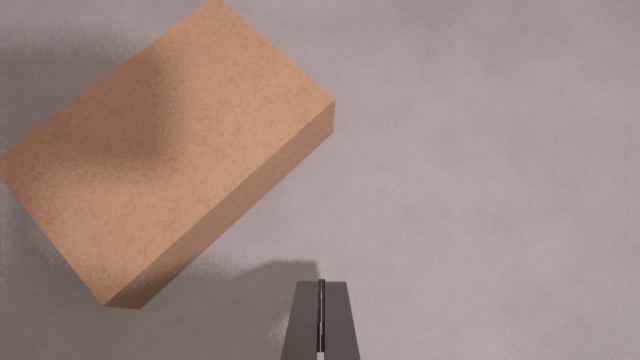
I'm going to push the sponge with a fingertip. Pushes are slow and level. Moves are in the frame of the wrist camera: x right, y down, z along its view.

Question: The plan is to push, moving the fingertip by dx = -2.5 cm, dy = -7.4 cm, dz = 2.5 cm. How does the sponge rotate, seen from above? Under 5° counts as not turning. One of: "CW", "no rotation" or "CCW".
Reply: CCW

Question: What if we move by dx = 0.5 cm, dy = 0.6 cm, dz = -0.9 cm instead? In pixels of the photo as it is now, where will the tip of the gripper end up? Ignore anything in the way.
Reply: (339, 318)

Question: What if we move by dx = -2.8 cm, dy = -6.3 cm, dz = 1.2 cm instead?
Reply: (240, 100)
